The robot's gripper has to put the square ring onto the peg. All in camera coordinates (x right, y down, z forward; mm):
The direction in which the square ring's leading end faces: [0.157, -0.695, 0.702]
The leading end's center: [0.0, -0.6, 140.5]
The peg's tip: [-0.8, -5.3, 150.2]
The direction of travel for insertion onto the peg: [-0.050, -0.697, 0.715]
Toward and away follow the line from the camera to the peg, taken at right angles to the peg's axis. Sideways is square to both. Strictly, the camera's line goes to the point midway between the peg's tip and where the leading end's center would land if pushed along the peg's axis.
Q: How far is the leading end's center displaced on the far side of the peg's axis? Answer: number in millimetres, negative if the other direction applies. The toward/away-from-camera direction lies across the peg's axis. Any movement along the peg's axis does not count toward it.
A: -3.4
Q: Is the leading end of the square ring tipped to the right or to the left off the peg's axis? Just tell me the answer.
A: Right
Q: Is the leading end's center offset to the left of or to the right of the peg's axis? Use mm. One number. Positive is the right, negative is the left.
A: 0.5
